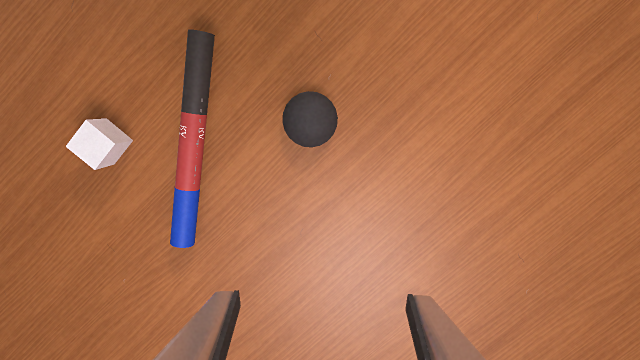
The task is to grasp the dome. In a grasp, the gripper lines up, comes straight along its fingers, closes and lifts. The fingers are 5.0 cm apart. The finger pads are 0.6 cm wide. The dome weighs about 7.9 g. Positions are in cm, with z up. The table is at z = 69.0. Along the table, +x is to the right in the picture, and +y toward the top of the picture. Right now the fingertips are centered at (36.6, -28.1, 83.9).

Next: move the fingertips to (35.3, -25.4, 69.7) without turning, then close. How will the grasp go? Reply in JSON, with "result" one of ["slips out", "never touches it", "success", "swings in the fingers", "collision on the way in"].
{"result": "never touches it"}

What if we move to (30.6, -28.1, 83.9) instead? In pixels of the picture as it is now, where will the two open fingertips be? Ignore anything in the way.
(41, 296) and (205, 299)

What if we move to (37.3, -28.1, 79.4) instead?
(280, 243) and (400, 245)
